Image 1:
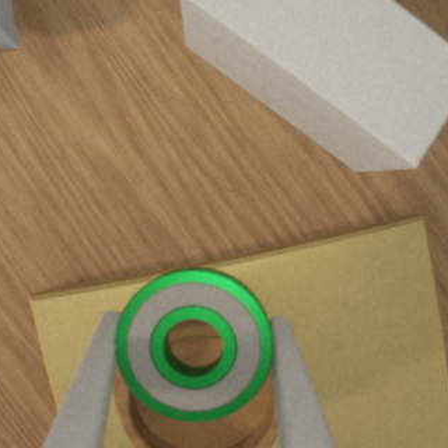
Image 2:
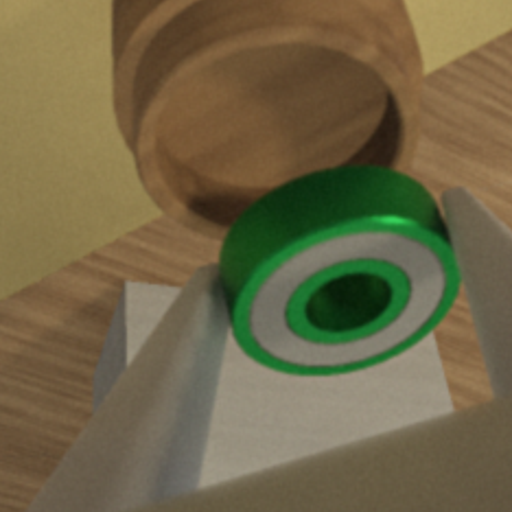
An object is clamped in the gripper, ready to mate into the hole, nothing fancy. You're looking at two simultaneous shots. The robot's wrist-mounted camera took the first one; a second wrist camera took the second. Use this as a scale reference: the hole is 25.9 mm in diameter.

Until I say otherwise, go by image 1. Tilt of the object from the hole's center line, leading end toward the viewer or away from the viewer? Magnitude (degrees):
away, 4.7 degrees

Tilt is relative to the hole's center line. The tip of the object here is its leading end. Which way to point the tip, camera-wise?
Toward the camera.

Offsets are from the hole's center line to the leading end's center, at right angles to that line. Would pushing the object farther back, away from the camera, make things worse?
No

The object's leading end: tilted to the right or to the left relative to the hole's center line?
right

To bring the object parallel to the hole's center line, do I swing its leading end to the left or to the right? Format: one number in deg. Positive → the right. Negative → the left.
-4.0
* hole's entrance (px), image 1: (202, 405)
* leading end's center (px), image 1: (196, 339)
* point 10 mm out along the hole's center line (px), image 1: (202, 427)
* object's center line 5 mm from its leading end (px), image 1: (194, 344)
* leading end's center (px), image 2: (331, 248)
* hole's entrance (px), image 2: (279, 145)
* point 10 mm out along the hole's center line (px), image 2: (291, 211)
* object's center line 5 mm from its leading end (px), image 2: (342, 283)
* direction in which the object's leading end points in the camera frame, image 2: [-0.25, -0.63, 0.74]
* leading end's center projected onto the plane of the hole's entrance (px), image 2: (327, 226)
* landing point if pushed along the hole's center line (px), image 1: (196, 334)
